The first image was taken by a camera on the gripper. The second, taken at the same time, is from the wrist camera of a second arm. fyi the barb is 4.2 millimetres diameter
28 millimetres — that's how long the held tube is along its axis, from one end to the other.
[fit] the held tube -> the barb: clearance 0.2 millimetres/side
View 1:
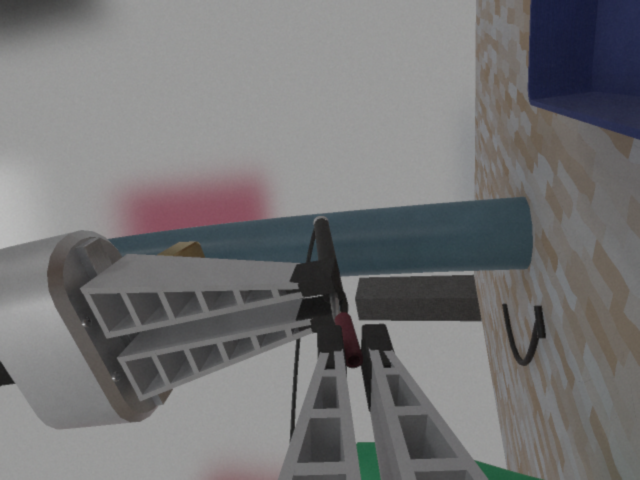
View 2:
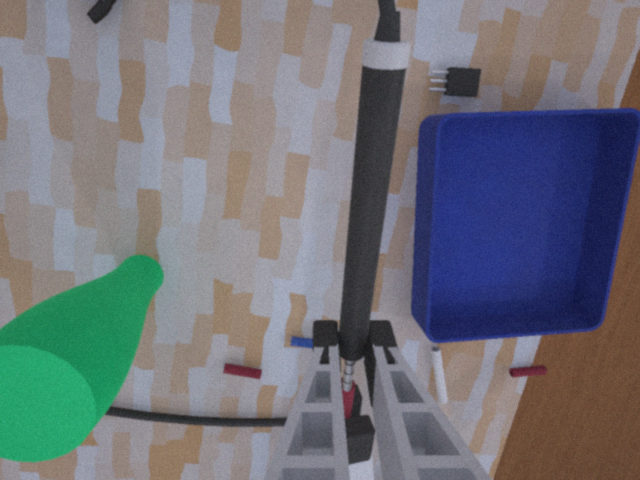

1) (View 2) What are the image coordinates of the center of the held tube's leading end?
(346, 383)
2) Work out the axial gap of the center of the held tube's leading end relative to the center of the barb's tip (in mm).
0.3 mm
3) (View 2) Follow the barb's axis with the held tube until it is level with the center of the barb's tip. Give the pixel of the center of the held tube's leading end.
(346, 383)
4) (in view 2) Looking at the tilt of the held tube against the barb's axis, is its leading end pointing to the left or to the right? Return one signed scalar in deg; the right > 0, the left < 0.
+1
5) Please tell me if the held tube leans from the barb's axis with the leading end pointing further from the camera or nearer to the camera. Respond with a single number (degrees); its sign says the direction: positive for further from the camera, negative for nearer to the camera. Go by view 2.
-2
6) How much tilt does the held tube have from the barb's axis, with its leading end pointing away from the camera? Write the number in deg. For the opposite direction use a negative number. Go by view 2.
-2
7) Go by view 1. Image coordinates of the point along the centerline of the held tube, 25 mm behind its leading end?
(352, 355)
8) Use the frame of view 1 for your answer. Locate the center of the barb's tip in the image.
(337, 320)
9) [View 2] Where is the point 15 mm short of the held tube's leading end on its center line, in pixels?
(343, 404)
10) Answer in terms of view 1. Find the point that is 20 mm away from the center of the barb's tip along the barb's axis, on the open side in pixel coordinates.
(342, 349)
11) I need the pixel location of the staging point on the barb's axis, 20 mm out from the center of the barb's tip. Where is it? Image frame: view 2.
(343, 416)
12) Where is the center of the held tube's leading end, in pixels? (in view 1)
(343, 319)
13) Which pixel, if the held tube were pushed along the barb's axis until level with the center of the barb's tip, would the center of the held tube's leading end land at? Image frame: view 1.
(342, 318)
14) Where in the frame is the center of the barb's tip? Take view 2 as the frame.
(346, 387)
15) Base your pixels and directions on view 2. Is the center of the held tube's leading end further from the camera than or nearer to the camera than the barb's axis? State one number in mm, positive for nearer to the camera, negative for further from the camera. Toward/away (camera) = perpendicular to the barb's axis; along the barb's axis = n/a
-2.4
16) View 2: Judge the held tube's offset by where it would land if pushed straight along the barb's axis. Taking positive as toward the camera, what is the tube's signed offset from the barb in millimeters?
-2.4 mm
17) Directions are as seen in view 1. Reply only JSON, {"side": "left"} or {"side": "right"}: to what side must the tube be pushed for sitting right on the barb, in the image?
{"side": "left"}
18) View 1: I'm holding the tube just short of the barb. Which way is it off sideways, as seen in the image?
Right.
